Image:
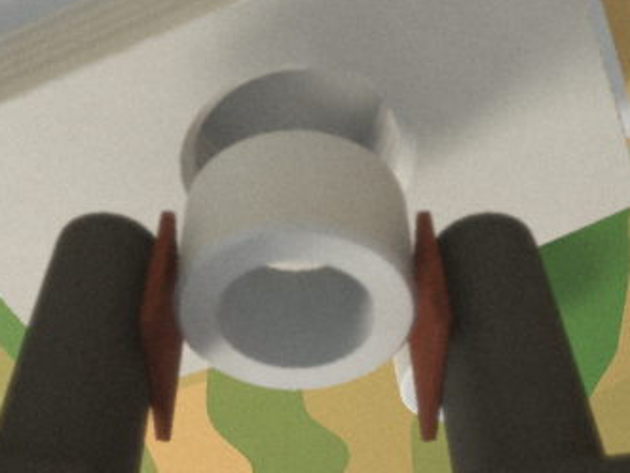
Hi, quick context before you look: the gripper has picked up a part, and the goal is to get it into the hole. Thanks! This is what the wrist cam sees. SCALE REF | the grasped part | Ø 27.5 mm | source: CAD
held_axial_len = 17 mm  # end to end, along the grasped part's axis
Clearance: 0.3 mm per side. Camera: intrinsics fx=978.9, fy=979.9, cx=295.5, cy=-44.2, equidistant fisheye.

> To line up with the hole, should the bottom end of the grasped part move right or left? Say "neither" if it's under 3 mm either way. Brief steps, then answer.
Leading end at (296, 219), hole at (299, 164)
Gap along the axis ≈ 11.8 mm
Pushed straight in, it lands at (288, 161)
Its miss has a component of 10.3 px left
Scale that way ≈ 7.48 px/mm
Offset = 10.3 / 7.48 = 1.4 mm
Answer: neither

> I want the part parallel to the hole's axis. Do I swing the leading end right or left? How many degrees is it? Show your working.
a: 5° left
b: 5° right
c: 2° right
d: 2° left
Leading end at (296, 219)
10 mm back along its center line: (296, 275)
If it were straight, that would be at (303, 275)
The difference has a component of 7.4 px left
At about 8.63 px/mm, that's 7.4 / 8.63 = 0.9 mm
Its tail end leans asin(0.9 / 10) = 5° that way, so its leading end points right
Answer: a

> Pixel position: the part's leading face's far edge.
(306, 295)

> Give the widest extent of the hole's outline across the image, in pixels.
208

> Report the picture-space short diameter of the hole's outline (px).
161

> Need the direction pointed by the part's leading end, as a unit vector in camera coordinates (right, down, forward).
[0.00, -0.43, 0.90]
